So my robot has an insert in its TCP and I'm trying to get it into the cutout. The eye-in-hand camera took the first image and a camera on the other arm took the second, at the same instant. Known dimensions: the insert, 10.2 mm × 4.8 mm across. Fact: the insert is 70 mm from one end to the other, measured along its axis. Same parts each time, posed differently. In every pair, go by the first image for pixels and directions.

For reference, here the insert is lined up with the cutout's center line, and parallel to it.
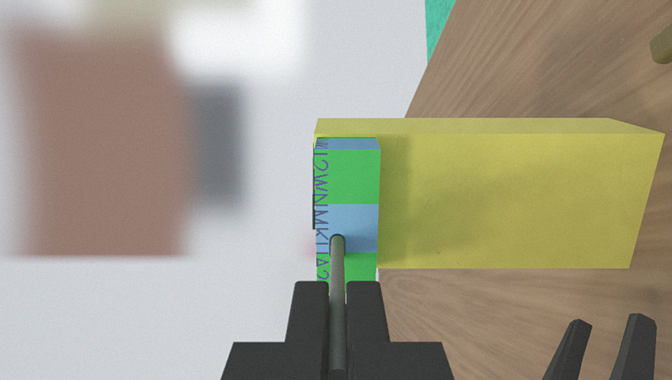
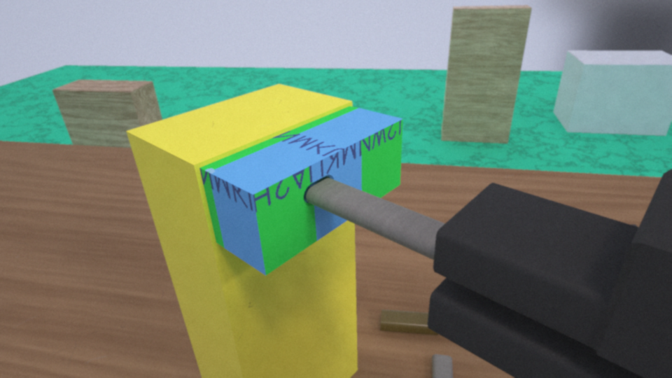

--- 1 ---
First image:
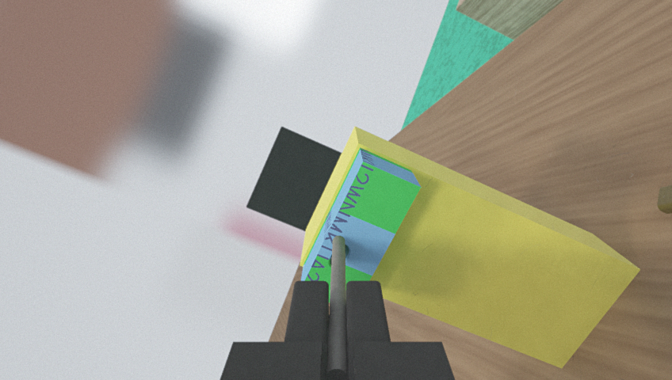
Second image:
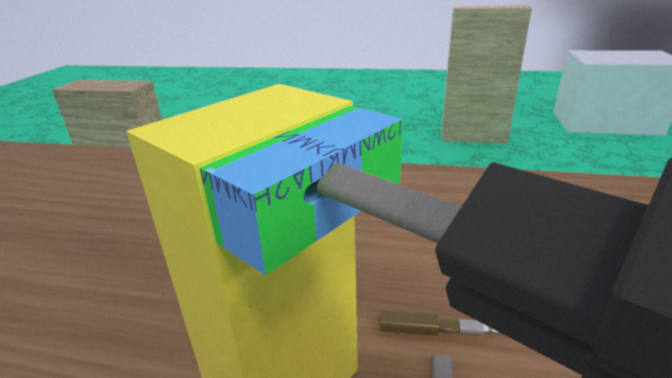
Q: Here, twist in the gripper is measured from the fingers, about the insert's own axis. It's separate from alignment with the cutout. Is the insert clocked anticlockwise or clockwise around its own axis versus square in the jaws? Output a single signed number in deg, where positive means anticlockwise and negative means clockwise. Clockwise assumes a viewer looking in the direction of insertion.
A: 0
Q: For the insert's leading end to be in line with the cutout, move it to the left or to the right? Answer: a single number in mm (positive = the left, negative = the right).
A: -0.2
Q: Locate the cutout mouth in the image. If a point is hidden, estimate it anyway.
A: (339, 256)

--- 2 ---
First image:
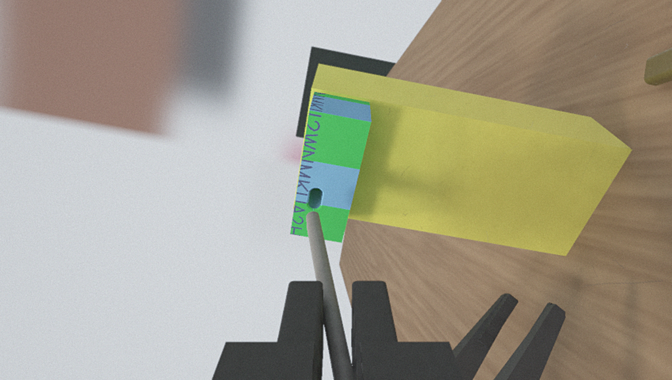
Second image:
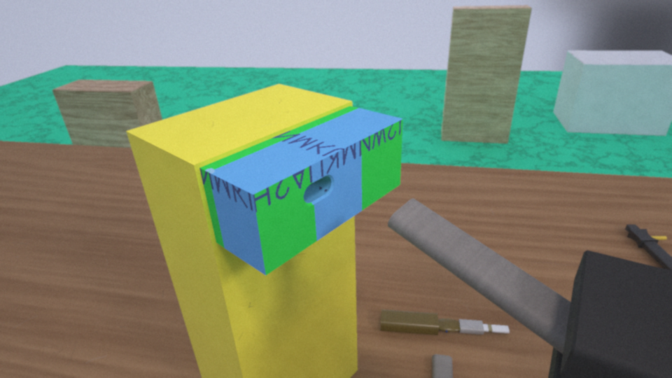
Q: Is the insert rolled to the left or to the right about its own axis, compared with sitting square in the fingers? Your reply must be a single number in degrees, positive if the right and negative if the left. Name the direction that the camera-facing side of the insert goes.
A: 0
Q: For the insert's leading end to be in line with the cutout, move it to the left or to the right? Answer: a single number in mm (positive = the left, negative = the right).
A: 0.5
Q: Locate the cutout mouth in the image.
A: (315, 199)

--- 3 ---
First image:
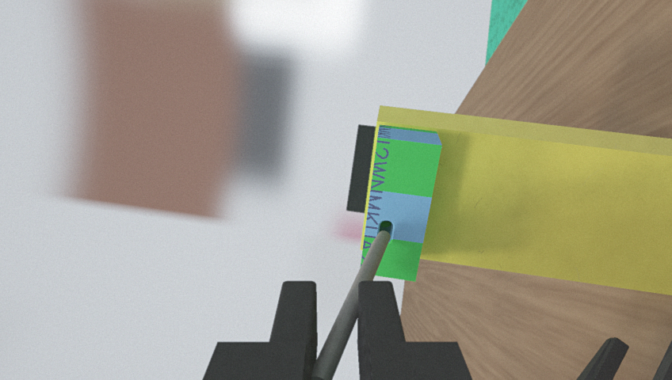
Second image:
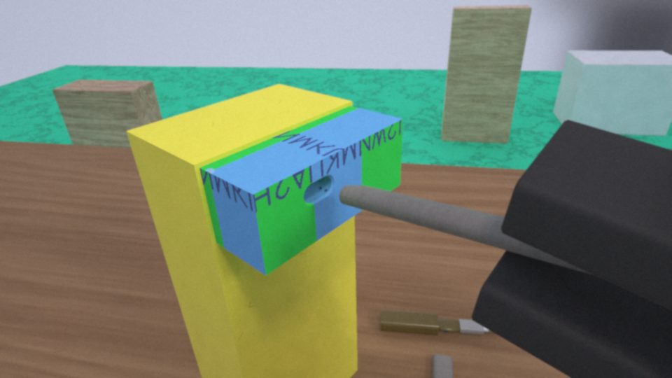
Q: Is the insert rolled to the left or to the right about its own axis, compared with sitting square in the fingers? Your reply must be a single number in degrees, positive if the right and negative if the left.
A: 26
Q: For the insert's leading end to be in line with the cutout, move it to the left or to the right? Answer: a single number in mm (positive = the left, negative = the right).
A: -1.6
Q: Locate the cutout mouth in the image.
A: (385, 232)

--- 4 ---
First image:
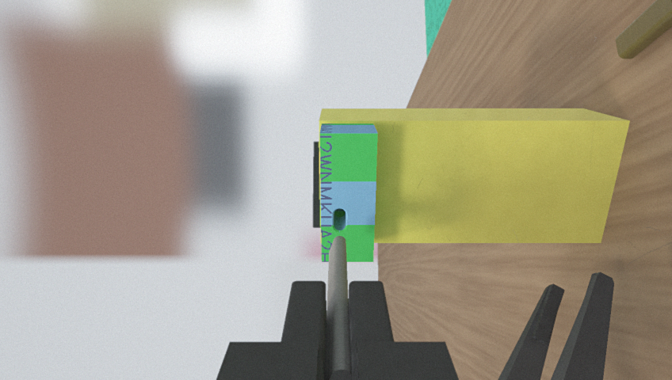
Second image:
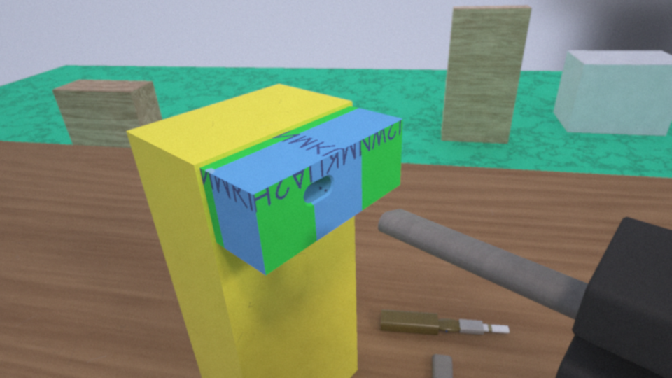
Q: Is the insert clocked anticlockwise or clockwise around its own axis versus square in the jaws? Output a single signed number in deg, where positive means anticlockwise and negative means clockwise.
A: -19
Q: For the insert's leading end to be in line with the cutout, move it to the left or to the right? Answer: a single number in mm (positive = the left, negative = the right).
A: -1.1
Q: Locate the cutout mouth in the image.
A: (339, 220)

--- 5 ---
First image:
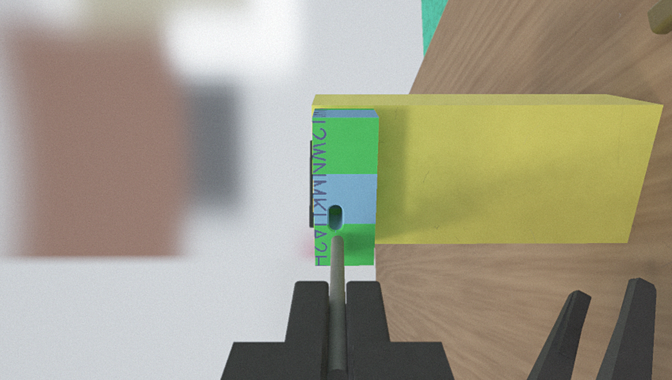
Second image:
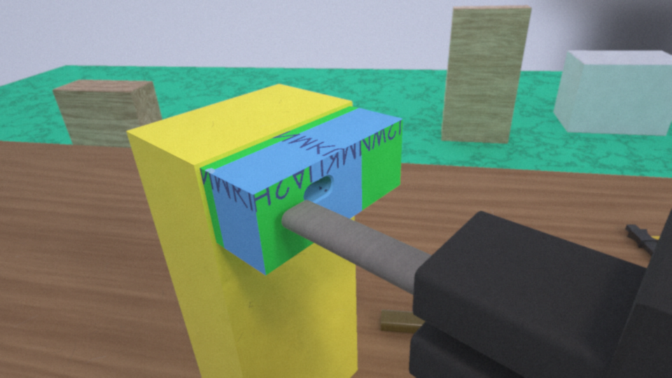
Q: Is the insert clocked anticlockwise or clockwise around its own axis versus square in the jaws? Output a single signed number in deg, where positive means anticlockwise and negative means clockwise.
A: 0
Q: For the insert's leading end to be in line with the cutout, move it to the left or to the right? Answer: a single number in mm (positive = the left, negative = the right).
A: 0.5
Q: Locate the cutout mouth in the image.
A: (335, 218)
